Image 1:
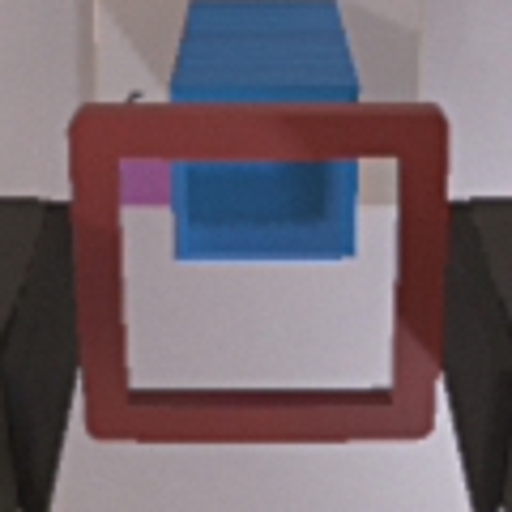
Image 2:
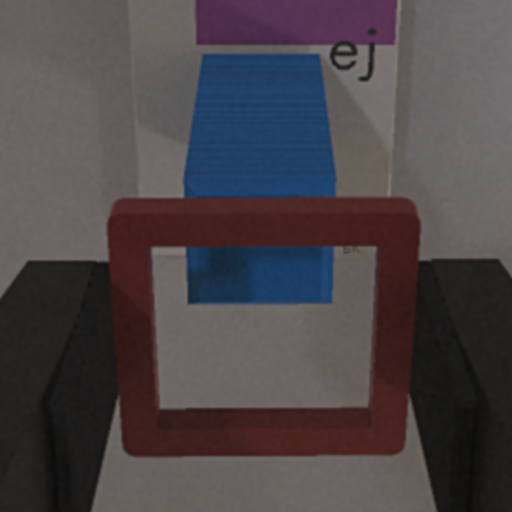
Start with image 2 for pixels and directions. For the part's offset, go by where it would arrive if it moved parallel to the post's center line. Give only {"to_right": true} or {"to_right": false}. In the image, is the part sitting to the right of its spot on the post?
{"to_right": true}
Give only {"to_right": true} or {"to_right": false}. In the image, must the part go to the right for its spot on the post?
{"to_right": false}
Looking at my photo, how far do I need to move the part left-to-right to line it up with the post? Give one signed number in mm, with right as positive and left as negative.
-0.7 mm
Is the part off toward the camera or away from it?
toward
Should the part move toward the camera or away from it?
away
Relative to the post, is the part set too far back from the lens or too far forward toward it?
Too far forward toward the lens, 2.6 mm.
